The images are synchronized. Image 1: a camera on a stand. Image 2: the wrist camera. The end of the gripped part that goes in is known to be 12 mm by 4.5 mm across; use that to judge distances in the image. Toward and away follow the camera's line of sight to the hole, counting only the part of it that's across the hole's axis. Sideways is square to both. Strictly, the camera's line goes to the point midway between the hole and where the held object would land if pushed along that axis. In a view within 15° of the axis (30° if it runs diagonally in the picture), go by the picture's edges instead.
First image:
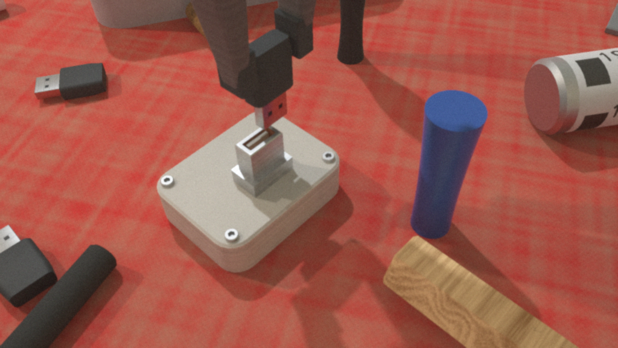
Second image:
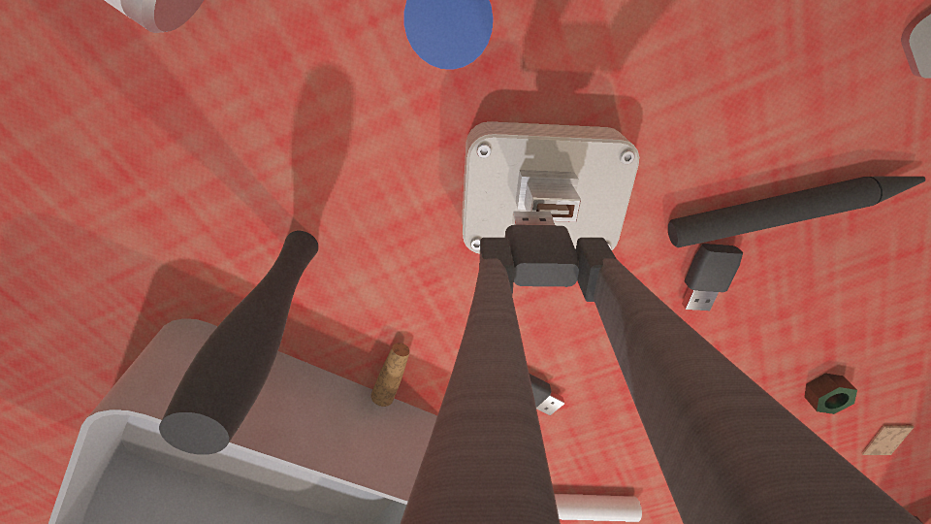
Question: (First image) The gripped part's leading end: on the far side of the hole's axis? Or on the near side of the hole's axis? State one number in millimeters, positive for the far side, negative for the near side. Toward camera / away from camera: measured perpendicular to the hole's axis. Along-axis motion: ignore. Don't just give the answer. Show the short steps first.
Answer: The first image: leading end at (271, 119), hole at (258, 138)
The second image: leading end at (531, 217), hole at (555, 210)
Let g be the gap along the axis, d the offset away from the first image's camera, and s the offset to the right in the first image
s ≈ 5.4 mm
In the first image it looks 6.2 mm out along the axis: 0.71 g + 0.7 d - 0.01 s = 6.2
In the second image it looks -7.7 mm across the axis (right is positive): -0.94 d - 0.35 s = -7.7
Solving: g = 2.7 mm, d = 6.2 mm
So: 6.2

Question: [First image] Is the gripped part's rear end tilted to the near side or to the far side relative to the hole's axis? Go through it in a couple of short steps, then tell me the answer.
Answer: Leading end at (271, 119)
30 mm back along its center line: (265, 48)
If it were straight, that would be at (264, 50)
The difference has a component of 1.9 px to the far side
At about 1.88 px/mm, that's 1.9 / 1.88 = 1.0 mm
Its rear end leans asin(1.0 / 30) = 2° that way, so its leading end points to the near side
So: far side

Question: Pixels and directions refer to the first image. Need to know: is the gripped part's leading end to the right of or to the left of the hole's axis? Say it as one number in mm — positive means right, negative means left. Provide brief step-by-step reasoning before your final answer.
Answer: Leading end at (271, 119), hole at (258, 138)
Gap along the axis ≈ 2.8 mm
Pushed straight in, it lands at (272, 124)
Its miss has a component of 15.0 px right
Scale that way ≈ 2.79 px/mm
Offset = 15.0 / 2.79 = 5.4 mm
So: 5.4
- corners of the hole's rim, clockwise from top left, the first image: (241, 144), (266, 126), (275, 132), (250, 151)
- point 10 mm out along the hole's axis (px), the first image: (256, 117)
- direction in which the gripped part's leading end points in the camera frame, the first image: [0.02, 0.69, 0.72]
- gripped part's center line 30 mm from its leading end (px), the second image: (544, 270)
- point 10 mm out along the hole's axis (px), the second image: (561, 225)
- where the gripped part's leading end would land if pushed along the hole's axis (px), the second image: (529, 213)

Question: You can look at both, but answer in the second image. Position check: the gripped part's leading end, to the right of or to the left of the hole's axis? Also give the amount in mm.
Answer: left, 7.8 mm

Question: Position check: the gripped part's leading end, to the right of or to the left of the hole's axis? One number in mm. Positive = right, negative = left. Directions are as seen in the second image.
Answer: -7.8

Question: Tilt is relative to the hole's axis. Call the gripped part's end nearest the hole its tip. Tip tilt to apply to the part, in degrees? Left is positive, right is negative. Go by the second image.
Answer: +2°

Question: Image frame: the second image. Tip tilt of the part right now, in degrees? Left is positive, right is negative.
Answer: -2°
